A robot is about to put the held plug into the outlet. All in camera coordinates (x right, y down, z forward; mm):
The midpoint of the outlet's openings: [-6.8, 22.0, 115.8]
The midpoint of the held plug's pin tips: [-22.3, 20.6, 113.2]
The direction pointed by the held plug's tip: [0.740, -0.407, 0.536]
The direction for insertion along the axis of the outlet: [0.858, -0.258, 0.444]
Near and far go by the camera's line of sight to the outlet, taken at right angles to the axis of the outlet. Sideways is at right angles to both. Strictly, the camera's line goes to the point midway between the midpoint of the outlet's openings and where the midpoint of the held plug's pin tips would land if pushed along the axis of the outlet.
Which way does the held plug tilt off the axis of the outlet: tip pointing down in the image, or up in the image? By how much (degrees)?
up, 11°
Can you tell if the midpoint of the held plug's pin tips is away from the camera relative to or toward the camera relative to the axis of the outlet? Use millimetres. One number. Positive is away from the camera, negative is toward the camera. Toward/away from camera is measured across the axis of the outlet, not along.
3.3
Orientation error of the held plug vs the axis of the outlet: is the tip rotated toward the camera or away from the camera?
away
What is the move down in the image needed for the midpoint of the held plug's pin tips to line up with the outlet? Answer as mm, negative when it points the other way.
6.3
